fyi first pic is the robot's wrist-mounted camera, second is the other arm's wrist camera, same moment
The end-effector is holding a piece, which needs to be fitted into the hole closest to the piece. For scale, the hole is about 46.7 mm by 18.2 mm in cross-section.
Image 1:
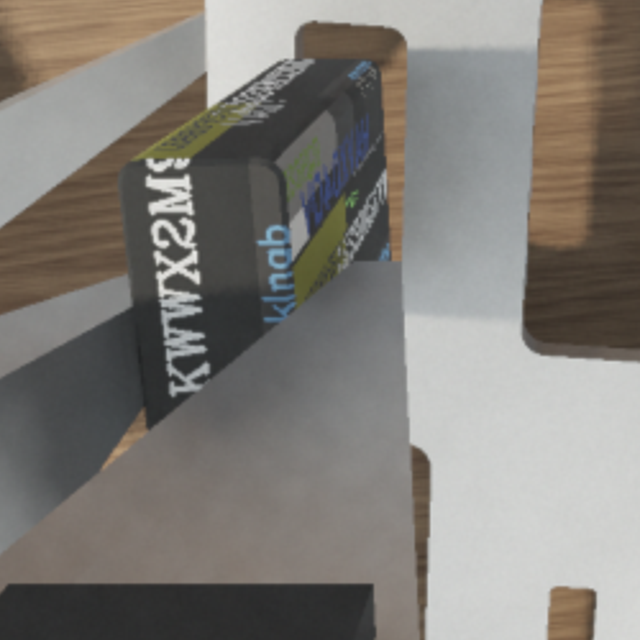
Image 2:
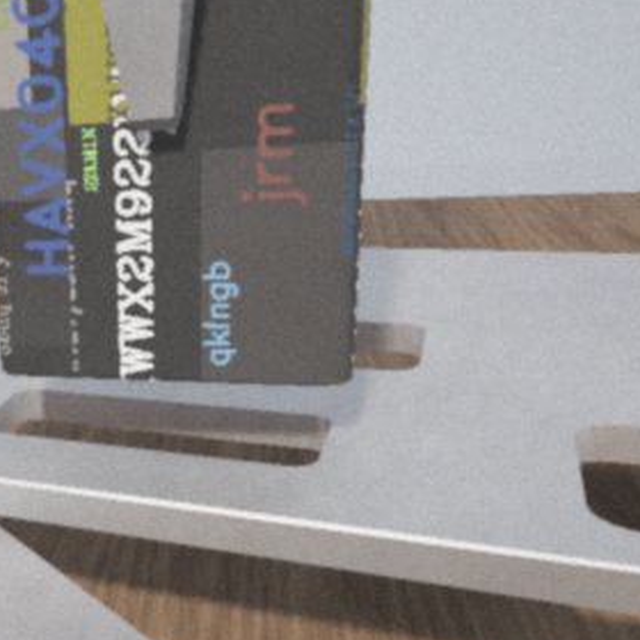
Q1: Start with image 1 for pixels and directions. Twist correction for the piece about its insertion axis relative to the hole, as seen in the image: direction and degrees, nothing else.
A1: clockwise 4°
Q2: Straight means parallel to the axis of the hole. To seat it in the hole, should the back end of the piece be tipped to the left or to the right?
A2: left
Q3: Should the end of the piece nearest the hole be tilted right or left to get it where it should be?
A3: right
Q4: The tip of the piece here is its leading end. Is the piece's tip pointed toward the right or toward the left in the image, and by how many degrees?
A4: Toward the left, 3°
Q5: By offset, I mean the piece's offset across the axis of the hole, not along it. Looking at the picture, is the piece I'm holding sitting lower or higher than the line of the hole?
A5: lower
